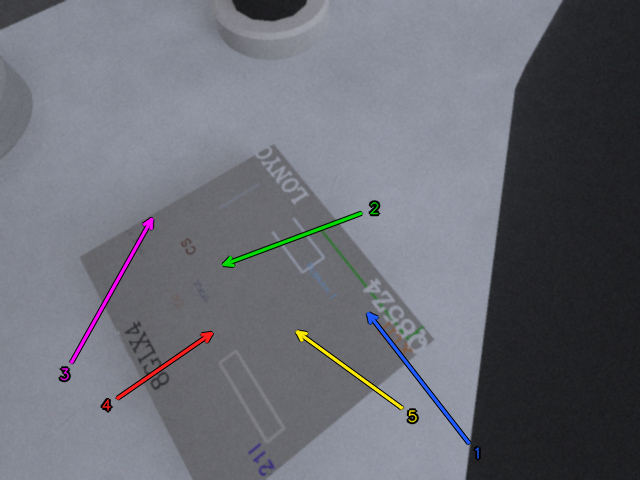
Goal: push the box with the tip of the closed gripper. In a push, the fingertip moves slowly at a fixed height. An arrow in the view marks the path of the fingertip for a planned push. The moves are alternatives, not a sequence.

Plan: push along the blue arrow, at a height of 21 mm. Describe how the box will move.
It slides, and turns counterclockwise by about 15° (seen from above).

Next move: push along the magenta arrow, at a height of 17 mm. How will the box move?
It slides, and turns clockwise by about 25° (seen from above).
